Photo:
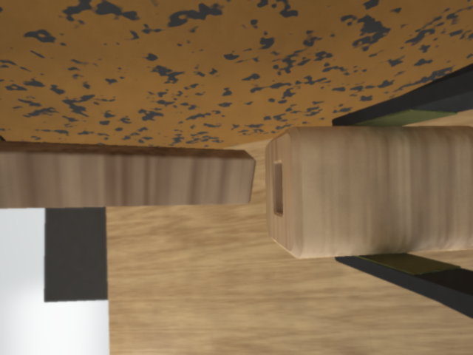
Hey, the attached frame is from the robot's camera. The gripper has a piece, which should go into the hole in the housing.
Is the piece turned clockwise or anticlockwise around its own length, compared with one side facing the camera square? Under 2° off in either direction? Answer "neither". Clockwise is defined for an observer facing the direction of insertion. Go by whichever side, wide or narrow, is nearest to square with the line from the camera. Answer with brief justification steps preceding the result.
Across its tip, its midline runs from (245, 195) to (251, 156)
Square to the camera, that would run from (248, 197) to (248, 156)
So it's rolled about 20° clockwise
So: Clockwise

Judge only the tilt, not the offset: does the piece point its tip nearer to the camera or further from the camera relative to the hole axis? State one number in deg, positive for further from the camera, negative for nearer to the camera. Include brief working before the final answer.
If it were straight, the piece would be seen about 82° from end-on
It's seen about 69° from end-on
Its tail end leans 82 - 69 = 13° nearer to the camera, so its tip points further from the camera
So: +13

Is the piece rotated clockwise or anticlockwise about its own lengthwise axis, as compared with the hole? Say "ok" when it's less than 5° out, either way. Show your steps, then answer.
Across its tip, its midline runs from (245, 195) to (251, 156)
Matched to the hole, that would run from (248, 197) to (248, 156)
So it's rolled about 21° clockwise
So: Clockwise

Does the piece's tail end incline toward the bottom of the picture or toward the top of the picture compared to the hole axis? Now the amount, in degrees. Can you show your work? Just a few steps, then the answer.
Tip at (248, 176)
50 mm back along its center line: (114, 175)
If it were straight, that would be at (118, 179)
The difference has a component of 3.5 px toward the top of the picture
At about 2.74 px/mm, that's 3.5 / 2.74 = 1.3 mm
Its tail end leans asin(1.3 / 50) = 1° that way, so its tip points toward the bottom of the picture
So: 1° up

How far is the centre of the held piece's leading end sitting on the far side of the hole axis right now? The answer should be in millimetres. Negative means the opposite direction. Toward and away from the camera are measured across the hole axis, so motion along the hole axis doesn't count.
+7.5

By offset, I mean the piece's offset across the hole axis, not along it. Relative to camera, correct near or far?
Near
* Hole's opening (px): (277, 188)
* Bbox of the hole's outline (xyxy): [272, 161, 282, 215]
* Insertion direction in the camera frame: [0.99, -0.02, 0.12]
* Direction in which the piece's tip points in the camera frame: [0.95, 0.00, 0.33]
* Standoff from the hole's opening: 9.8 mm
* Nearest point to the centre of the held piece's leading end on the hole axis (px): (251, 189)
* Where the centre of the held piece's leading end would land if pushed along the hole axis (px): (272, 176)
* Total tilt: 13°
